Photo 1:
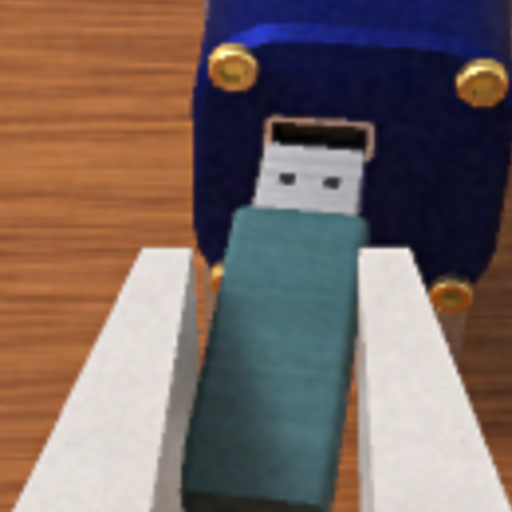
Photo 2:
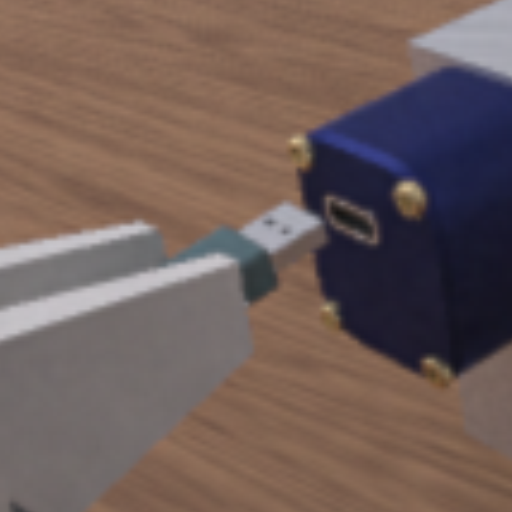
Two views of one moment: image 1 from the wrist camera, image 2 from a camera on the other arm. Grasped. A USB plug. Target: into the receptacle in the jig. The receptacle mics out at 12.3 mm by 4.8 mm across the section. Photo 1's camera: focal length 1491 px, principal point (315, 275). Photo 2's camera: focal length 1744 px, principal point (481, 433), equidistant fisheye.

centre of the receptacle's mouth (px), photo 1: (319, 139)
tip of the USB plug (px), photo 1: (315, 159)
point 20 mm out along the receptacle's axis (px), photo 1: (311, 244)
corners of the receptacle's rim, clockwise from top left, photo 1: (271, 121), (368, 127), (366, 157), (270, 151)
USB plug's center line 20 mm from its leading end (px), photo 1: (293, 286)
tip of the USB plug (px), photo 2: (307, 221)
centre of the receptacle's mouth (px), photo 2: (351, 219)
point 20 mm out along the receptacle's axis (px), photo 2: (263, 267)
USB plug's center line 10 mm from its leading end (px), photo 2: (262, 249)
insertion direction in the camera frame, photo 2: [0.73, -0.47, 0.50]
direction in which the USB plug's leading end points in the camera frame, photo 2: [0.76, -0.54, 0.37]
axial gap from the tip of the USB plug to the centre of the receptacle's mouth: 9.1 mm
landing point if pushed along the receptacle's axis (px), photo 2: (347, 199)
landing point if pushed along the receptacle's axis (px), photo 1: (319, 113)
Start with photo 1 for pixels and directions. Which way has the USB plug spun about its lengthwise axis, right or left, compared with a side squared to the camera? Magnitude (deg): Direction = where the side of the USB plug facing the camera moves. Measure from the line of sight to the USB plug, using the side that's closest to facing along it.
8° left
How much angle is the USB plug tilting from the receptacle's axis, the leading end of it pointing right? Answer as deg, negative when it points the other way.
4
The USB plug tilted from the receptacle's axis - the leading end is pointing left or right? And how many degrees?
4° right
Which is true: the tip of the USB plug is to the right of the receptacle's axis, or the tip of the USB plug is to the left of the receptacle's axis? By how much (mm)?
0.2 mm left
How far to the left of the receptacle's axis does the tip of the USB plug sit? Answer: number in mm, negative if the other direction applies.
0.2
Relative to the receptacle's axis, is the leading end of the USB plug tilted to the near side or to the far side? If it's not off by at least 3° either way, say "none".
near side
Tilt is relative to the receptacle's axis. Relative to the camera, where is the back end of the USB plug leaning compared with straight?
Away from the camera
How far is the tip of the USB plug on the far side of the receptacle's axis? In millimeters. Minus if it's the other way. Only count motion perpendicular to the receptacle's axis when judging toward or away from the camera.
-4.1
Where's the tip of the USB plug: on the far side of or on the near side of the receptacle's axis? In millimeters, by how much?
4.1 mm to the near side
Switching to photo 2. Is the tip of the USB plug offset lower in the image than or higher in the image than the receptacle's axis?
higher
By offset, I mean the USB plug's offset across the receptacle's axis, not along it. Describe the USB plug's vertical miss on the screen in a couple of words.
Too far up
